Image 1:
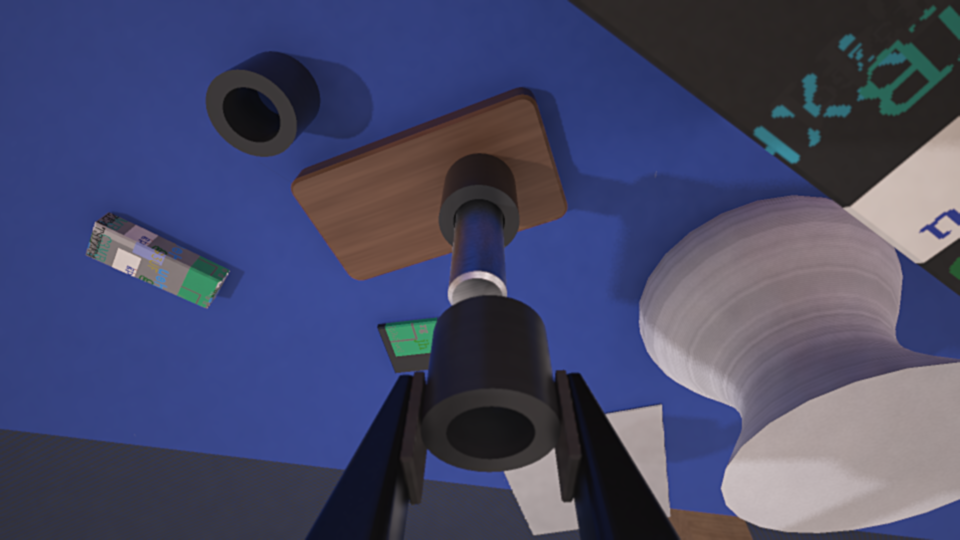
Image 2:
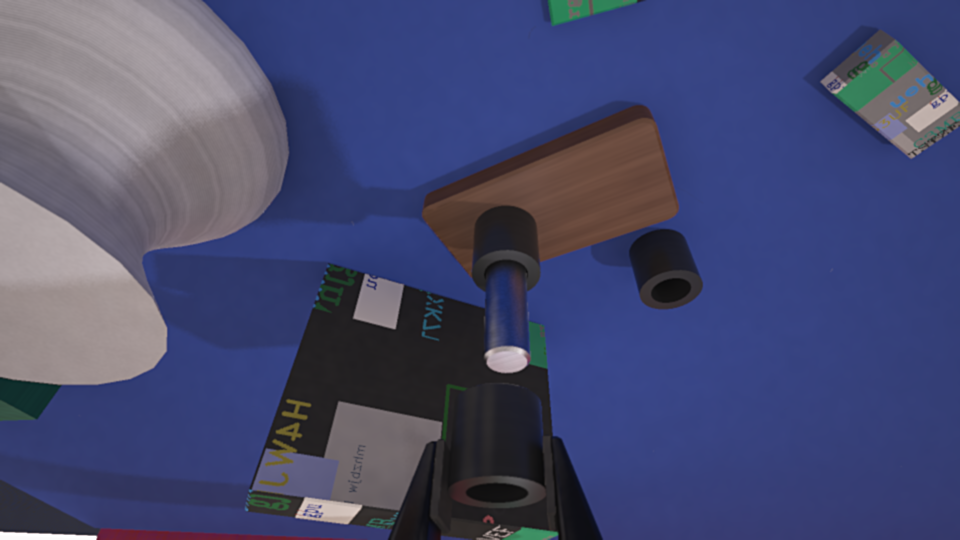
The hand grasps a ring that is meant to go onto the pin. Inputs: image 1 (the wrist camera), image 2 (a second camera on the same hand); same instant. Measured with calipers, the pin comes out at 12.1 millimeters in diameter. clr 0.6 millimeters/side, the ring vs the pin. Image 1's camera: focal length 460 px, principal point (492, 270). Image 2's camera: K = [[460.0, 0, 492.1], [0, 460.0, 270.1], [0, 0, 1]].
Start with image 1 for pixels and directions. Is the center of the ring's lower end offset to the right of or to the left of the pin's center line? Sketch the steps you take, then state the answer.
Leading end at (489, 337), pin at (477, 298)
Gap along the axis ≈ 11.3 mm
Pushed straight on, it lands at (489, 297)
Its miss has a component of 11.9 px to the right
Scale that way ≈ 4.91 px/mm
Offset = 11.9 / 4.91 = 2.4 mm
Final answer: Right
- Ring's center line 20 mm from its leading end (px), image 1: (490, 432)
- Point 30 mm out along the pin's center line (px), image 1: (474, 425)
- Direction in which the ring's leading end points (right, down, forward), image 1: [-0.01, -0.59, 0.80]
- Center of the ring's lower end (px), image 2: (497, 403)
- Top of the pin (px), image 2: (507, 362)
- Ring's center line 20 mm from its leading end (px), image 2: (497, 492)
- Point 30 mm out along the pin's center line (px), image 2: (508, 485)
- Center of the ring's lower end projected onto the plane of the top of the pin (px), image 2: (497, 362)

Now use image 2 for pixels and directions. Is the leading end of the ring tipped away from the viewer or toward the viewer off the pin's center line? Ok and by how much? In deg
0°
